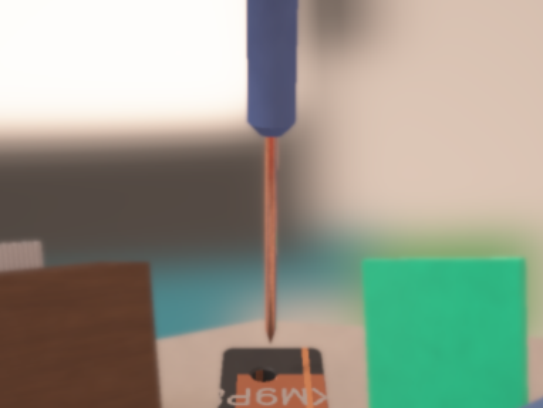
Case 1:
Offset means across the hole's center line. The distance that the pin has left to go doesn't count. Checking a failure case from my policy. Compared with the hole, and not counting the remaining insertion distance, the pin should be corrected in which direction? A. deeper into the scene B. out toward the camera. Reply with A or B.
B

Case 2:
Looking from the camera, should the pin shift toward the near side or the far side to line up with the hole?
Near side

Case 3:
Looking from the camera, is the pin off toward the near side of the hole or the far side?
Far side

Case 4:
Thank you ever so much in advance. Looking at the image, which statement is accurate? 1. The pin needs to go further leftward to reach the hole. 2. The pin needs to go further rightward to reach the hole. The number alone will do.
1

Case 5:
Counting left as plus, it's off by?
-1 mm

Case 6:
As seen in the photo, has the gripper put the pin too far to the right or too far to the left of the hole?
It has put it too far to the right.
